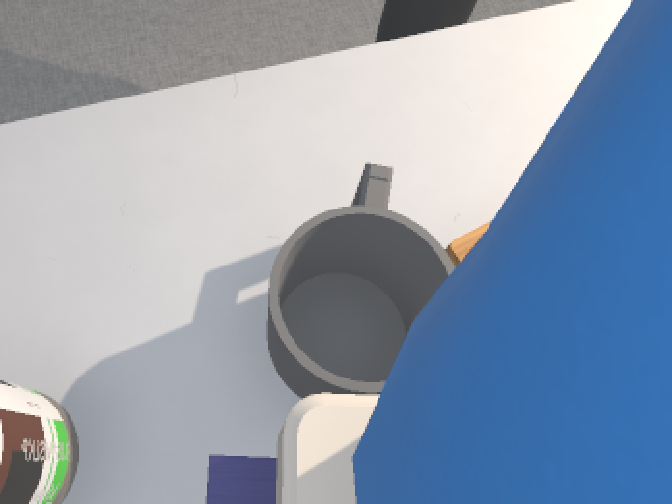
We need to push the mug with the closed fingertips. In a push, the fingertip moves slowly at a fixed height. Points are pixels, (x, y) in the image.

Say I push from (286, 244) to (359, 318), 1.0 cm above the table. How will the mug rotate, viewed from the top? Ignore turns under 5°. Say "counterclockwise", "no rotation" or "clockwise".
clockwise
